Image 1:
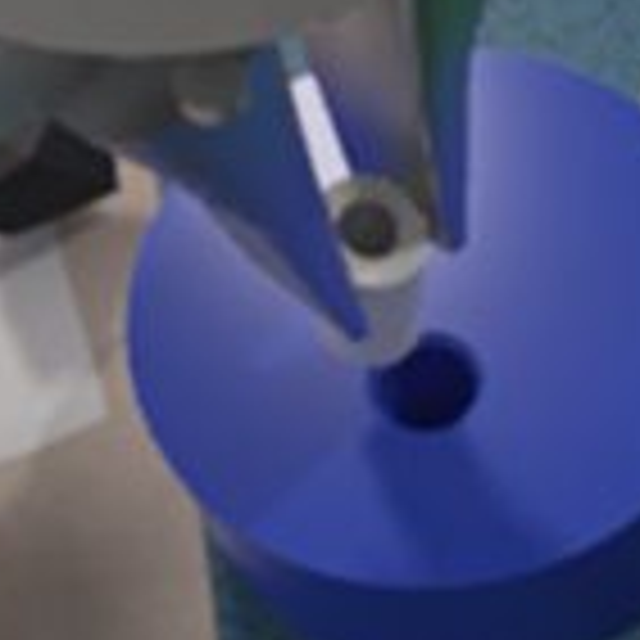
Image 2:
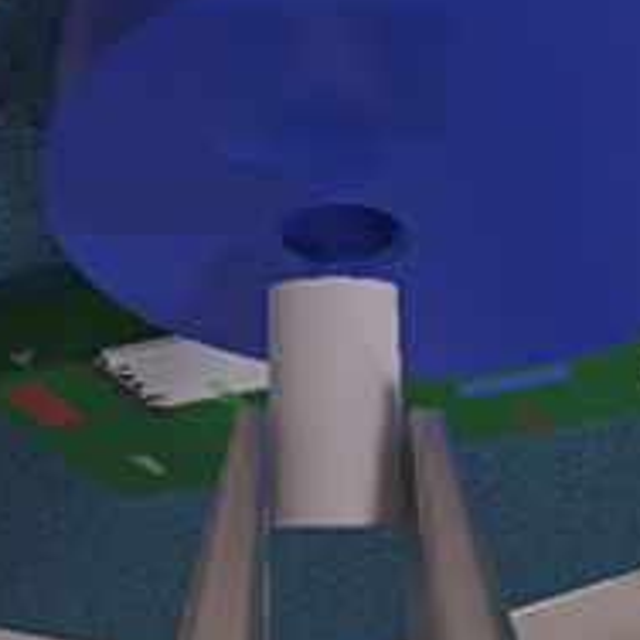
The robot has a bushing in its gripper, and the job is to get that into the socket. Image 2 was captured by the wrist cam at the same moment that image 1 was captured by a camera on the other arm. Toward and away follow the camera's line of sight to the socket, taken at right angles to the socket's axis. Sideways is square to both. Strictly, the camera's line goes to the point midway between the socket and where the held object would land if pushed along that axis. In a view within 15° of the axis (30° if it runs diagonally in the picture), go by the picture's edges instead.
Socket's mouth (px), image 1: (425, 382)

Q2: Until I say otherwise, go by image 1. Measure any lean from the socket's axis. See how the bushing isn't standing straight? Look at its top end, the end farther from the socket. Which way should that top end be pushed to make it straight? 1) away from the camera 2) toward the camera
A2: 1

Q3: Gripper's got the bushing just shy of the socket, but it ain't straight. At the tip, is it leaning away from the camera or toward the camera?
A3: Away
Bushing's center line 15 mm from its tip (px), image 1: (368, 251)

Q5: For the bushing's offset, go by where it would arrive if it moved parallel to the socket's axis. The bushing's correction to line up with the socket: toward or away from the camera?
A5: Toward

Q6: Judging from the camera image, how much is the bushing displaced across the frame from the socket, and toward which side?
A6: 4 mm toward the left

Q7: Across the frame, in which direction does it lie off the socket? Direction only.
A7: left
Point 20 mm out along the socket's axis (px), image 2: (345, 443)
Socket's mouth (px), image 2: (339, 242)
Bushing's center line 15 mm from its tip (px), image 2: (336, 467)
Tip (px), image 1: (367, 315)
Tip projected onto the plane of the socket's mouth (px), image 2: (330, 211)

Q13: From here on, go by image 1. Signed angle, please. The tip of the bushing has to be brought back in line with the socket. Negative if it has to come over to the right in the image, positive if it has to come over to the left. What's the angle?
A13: -9.2°

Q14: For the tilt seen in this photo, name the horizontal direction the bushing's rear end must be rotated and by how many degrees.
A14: Left, 9.2°
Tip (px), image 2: (332, 289)
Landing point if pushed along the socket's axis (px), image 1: (384, 360)
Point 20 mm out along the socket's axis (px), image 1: (385, 265)

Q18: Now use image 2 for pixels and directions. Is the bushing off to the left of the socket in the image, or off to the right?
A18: It's off to the left.

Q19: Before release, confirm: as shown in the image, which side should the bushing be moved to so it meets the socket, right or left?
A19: Right
